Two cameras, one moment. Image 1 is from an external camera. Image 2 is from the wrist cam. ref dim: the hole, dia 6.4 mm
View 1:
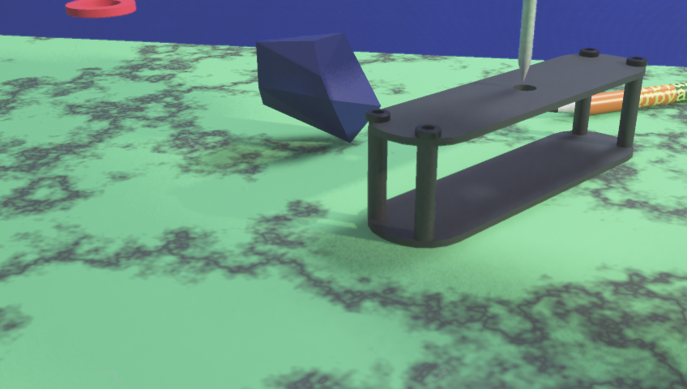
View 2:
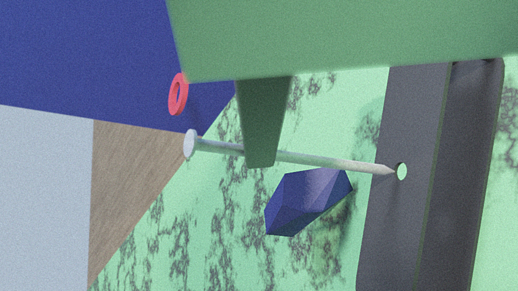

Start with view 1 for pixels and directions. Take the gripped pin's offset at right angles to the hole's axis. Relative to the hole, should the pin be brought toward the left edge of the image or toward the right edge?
It should be brought toward the right edge.

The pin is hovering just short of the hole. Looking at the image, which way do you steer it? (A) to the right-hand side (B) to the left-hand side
A

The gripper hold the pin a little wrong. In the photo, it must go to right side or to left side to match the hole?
Right side
